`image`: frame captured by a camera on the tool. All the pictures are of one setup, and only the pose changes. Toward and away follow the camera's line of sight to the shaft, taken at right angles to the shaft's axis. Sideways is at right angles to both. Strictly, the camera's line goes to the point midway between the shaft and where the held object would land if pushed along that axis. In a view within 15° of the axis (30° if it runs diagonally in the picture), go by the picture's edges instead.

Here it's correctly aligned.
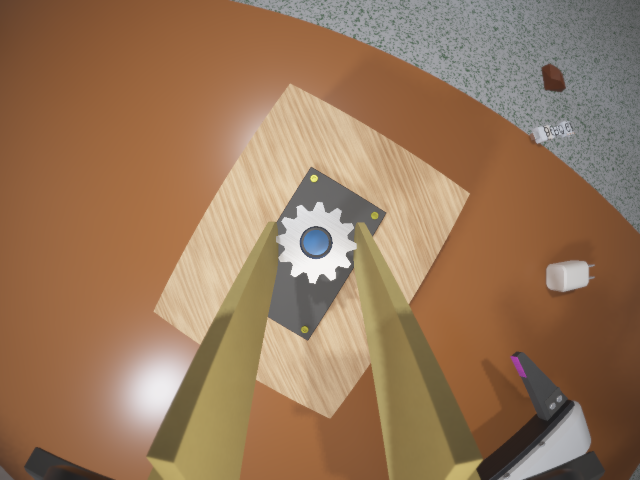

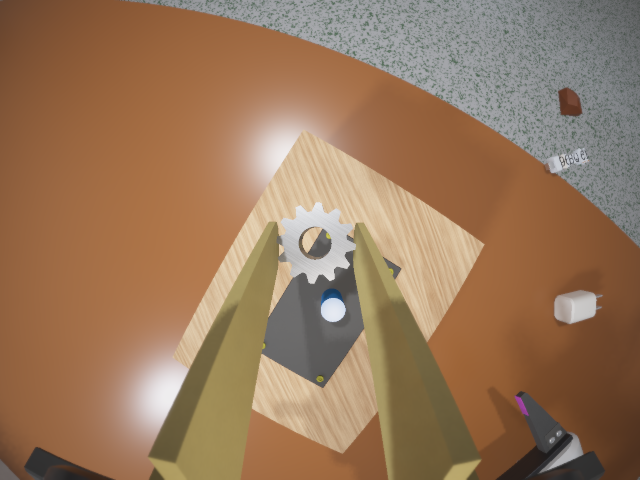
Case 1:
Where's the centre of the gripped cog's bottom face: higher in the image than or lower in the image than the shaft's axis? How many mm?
Higher, 33.3 mm

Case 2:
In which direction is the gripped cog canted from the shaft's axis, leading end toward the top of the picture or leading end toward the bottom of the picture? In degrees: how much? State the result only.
Up, 1 degree
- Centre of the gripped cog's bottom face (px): (317, 242)
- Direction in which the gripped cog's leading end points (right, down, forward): [0.05, -0.02, 1.00]

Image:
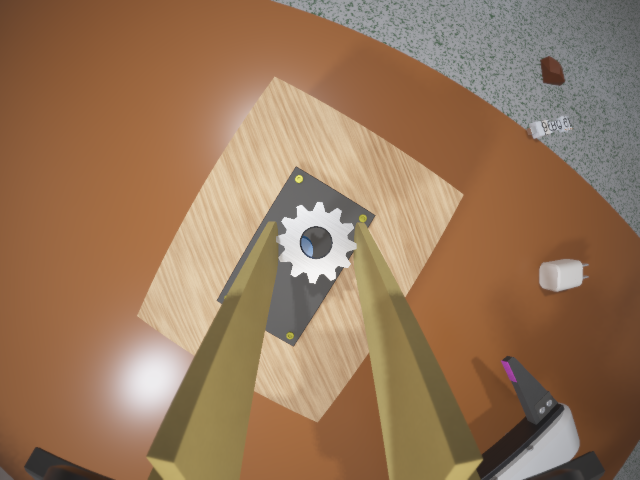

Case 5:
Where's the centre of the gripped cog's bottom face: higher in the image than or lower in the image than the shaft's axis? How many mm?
Higher, 3.9 mm

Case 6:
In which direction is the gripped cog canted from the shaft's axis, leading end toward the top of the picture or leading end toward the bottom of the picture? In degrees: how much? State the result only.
Down, 3 degrees
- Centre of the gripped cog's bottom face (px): (316, 242)
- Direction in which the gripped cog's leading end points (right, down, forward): [-0.01, 0.00, 1.00]

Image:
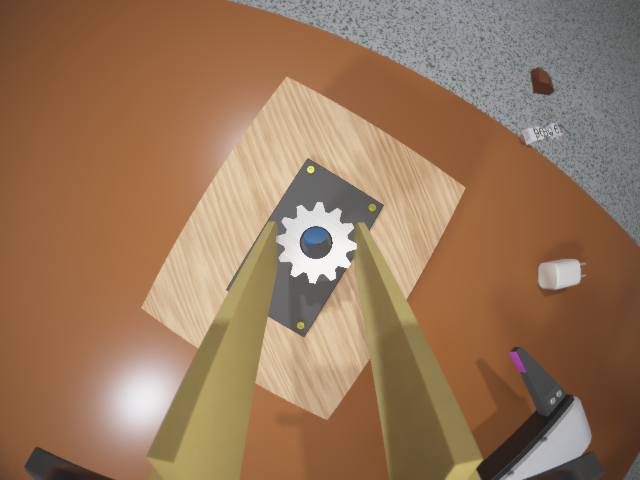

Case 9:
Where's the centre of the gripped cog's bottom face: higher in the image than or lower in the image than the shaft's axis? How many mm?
Lower, 5.6 mm

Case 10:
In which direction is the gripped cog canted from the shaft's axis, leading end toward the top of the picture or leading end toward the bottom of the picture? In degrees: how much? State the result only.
Up, 2 degrees
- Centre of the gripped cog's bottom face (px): (316, 242)
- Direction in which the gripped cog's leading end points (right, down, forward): [-0.01, 0.00, 1.00]

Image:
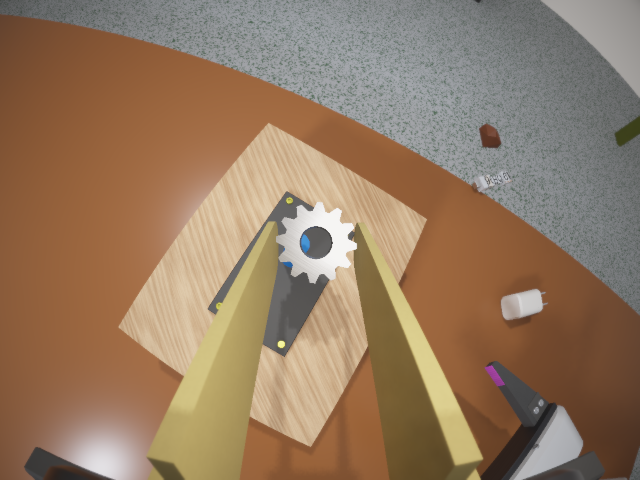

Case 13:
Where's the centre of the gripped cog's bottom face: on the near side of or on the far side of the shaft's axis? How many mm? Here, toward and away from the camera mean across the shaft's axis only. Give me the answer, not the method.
Near side, 2.2 mm

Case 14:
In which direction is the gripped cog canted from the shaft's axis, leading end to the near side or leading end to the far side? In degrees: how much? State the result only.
Far side, 20 degrees
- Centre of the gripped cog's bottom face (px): (316, 242)
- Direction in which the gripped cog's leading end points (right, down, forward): [-0.01, 0.00, 1.00]

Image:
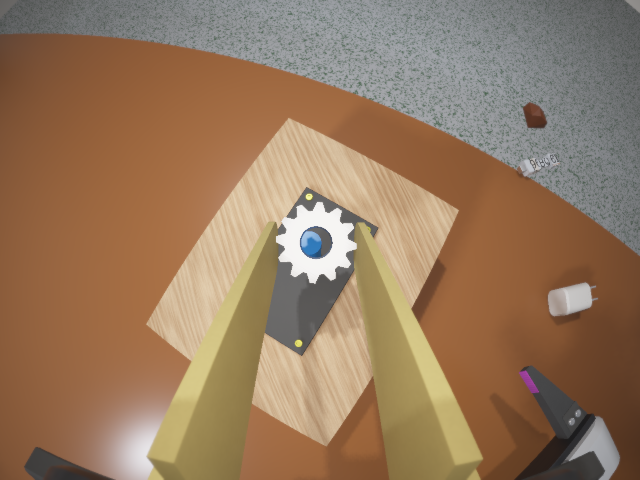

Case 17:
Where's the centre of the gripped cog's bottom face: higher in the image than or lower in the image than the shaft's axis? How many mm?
Lower, 3.9 mm

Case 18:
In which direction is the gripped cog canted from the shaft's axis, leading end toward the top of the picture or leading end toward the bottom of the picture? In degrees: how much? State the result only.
Up, 15 degrees
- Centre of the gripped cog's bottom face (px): (316, 242)
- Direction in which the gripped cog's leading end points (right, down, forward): [-0.01, 0.00, 1.00]

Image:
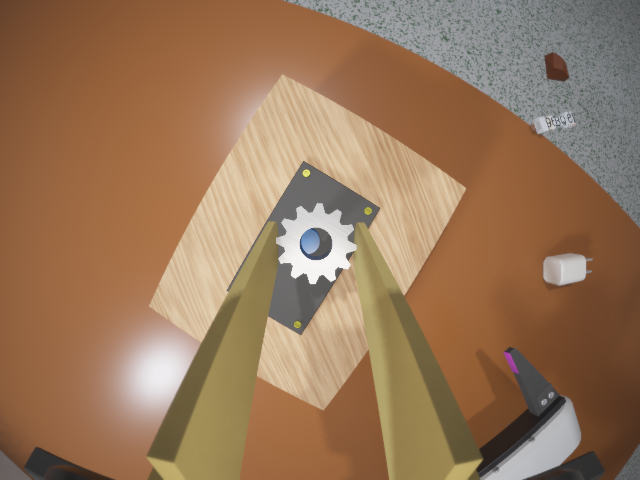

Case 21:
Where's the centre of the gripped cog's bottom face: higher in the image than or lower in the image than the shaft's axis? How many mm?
Higher, 0.6 mm

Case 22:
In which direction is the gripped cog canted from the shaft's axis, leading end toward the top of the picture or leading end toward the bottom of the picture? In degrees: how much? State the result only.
0 degrees
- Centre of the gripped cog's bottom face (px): (316, 241)
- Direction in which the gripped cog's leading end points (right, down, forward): [-0.01, -0.06, 1.00]

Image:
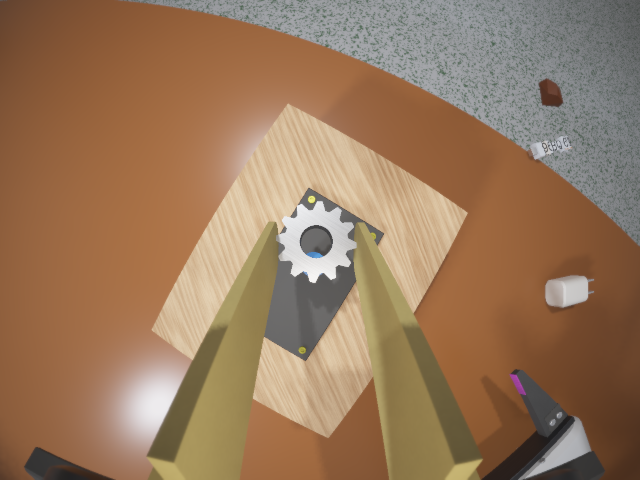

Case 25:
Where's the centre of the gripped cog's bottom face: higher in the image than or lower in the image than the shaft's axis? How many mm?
Higher, 9.7 mm

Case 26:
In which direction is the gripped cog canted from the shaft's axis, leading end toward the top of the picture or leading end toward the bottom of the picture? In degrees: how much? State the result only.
0 degrees
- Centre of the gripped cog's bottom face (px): (315, 243)
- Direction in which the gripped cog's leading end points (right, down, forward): [-0.02, 0.05, 1.00]
